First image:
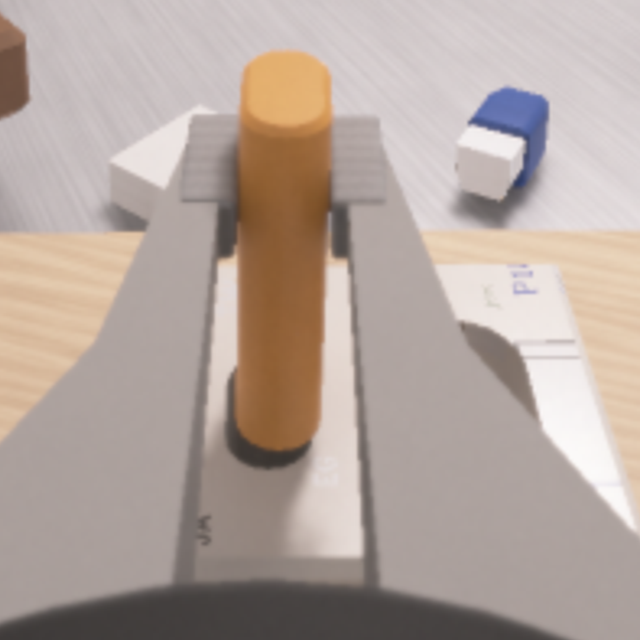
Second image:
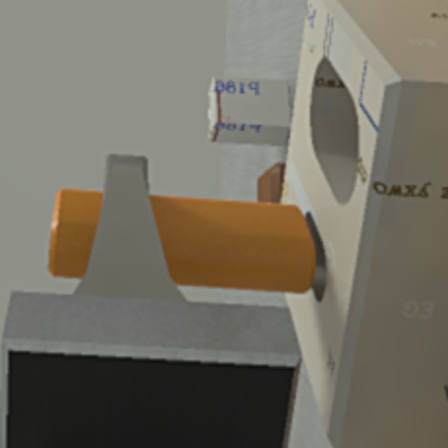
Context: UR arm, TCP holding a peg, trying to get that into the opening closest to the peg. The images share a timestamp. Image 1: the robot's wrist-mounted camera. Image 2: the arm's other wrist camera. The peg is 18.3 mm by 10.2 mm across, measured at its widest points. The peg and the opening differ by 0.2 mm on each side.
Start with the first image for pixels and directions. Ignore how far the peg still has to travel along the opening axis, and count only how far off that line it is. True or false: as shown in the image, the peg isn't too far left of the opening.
True
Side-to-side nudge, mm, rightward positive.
-1.2 mm
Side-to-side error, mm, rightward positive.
1.2 mm
